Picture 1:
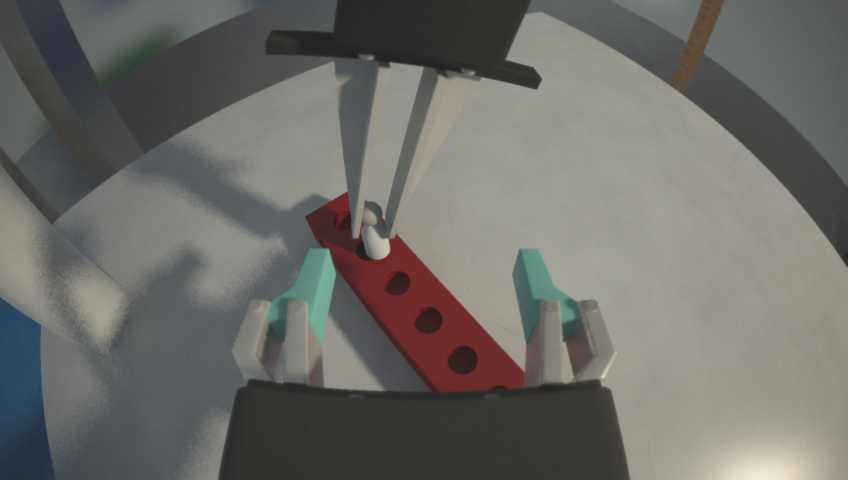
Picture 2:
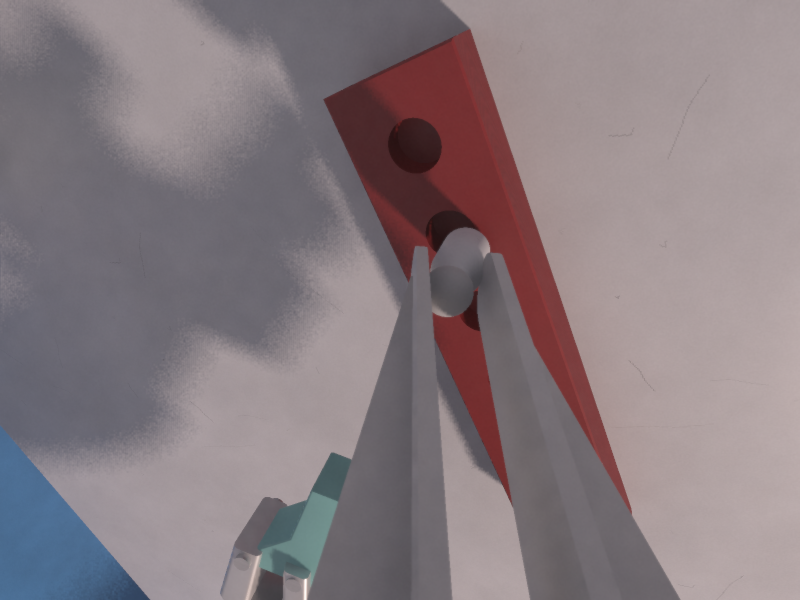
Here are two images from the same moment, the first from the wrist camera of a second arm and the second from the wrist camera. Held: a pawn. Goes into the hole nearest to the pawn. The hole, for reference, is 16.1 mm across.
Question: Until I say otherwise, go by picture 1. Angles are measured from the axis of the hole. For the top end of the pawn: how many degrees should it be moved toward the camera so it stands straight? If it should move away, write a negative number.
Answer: +6°

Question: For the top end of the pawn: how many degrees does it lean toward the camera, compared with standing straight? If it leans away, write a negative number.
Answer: -6°

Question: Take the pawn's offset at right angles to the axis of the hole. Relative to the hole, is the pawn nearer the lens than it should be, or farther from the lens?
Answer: Nearer

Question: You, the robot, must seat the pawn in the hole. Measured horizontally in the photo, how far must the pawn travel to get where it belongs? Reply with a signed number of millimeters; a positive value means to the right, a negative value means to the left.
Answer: -5.3 mm

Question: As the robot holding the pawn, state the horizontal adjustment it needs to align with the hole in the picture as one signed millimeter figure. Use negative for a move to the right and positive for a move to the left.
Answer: +5.3 mm

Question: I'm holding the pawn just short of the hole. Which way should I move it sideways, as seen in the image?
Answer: Left.
